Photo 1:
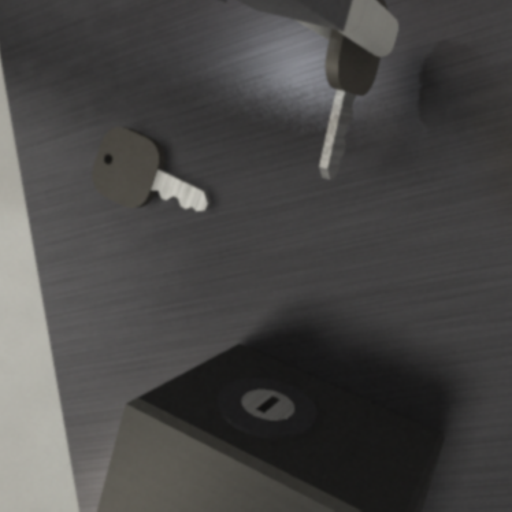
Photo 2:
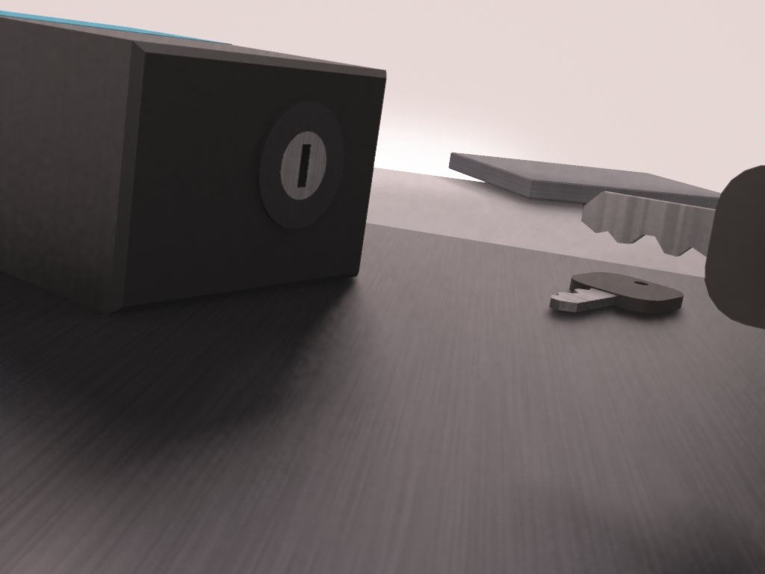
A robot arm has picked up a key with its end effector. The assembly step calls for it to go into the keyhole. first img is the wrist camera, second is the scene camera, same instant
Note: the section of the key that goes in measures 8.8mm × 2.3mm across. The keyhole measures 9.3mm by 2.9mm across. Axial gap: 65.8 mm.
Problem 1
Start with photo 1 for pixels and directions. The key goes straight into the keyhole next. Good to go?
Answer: Not yet. Swing the key's rear end 3 degrees right, pivoting on its tip. Shift the key 1 mm right and 3 mm away from the camera. Then guide it straight in.
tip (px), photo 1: (328, 178)
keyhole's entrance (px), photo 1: (268, 404)
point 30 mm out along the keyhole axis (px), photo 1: (297, 302)
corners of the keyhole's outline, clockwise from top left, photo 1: (255, 409), (272, 395), (281, 399), (264, 413)
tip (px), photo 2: (584, 213)
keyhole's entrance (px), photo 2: (303, 165)
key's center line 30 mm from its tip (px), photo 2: (756, 244)
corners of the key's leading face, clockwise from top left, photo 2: (583, 206), (588, 205), (586, 220), (581, 220)
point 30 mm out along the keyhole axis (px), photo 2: (418, 193)
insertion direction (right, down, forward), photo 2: [-0.79, -0.25, 0.55]
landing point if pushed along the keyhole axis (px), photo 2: (306, 149)
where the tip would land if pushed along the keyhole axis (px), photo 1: (261, 409)
